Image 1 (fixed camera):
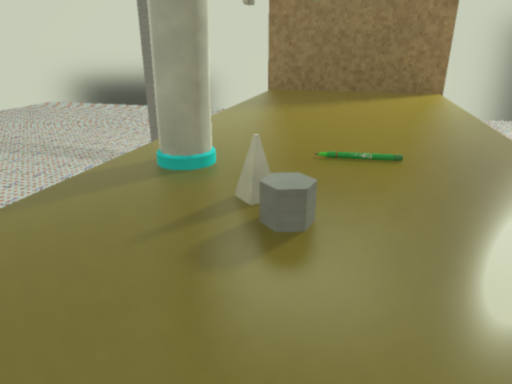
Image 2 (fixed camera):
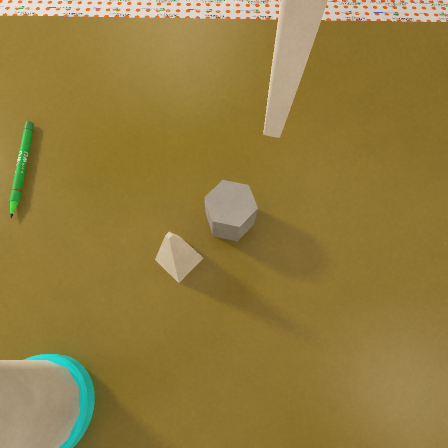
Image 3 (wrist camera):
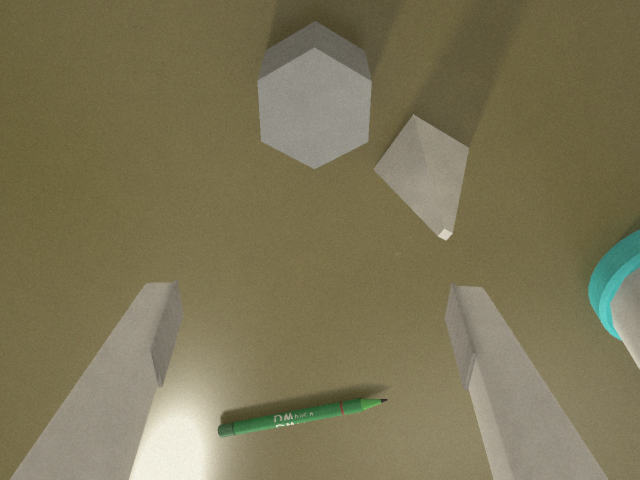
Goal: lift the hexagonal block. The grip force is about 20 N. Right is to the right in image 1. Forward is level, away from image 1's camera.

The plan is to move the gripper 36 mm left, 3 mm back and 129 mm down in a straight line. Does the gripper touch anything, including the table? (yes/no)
no
